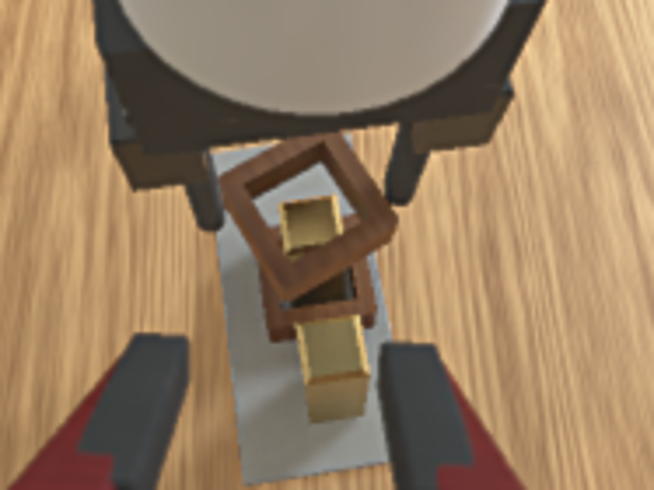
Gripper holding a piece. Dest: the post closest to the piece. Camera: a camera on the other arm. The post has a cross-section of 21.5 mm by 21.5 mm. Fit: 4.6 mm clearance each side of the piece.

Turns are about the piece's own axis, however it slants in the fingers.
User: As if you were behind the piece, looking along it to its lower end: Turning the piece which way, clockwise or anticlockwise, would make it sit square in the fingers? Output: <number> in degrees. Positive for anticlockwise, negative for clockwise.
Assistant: -23
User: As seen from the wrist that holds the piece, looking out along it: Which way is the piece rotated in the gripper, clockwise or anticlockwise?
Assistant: anticlockwise
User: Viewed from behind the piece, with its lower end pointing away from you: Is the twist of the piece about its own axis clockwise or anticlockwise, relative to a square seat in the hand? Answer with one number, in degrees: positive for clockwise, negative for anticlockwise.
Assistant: -23
